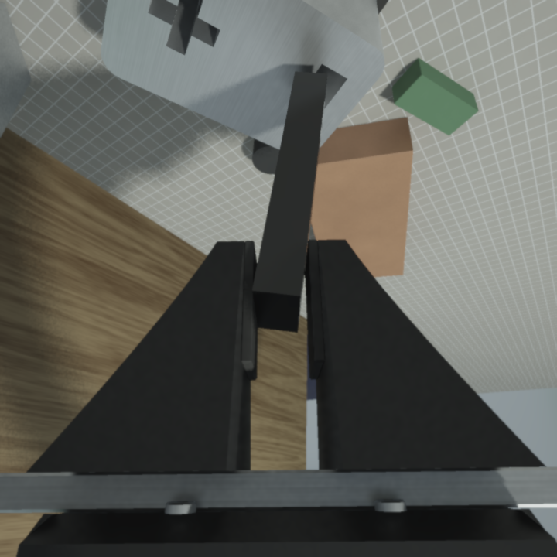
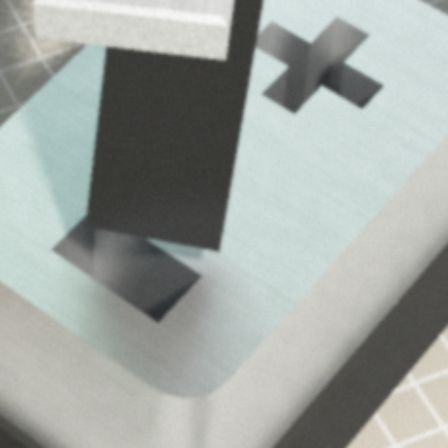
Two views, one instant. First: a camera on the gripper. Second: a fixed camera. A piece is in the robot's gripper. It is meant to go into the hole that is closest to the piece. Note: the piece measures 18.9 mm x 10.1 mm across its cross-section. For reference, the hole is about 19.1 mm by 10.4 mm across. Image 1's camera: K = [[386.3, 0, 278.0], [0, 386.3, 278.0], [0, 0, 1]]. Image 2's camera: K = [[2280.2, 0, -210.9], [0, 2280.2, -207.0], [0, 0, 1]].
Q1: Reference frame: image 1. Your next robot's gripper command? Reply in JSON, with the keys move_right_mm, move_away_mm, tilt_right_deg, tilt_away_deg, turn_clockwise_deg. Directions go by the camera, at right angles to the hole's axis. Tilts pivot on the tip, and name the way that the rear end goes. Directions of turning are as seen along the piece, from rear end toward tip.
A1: {"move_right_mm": 3.1, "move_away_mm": 3.9, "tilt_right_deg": 5, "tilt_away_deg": 3, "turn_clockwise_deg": 29}

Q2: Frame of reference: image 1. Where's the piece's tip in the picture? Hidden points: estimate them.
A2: (309, 100)

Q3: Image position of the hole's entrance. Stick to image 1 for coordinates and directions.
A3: (318, 93)

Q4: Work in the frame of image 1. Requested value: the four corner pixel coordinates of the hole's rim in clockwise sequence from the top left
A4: (321, 63), (347, 78), (316, 119), (291, 107)

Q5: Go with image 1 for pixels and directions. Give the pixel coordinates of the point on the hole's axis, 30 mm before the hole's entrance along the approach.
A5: (319, 157)

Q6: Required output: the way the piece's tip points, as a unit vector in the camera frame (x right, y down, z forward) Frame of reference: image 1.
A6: [0.13, -0.85, 0.51]

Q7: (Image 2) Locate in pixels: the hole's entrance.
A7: (125, 262)

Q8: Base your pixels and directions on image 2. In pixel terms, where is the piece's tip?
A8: (156, 212)

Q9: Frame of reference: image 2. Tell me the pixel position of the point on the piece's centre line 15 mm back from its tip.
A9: (167, 139)

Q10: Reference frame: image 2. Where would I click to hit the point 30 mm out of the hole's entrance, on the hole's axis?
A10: (131, 131)

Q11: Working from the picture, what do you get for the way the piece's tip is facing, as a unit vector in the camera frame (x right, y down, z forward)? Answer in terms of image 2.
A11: [0.00, 0.78, 0.63]

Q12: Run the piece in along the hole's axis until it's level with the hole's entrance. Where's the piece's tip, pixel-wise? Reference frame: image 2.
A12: (154, 247)

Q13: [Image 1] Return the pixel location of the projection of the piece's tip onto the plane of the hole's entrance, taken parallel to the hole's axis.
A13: (309, 84)

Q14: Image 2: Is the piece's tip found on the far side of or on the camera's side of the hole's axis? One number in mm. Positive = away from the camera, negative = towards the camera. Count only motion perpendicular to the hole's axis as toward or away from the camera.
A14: +3.0

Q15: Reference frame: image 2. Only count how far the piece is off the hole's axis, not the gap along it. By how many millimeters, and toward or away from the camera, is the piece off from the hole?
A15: 3.0 mm away from the camera.
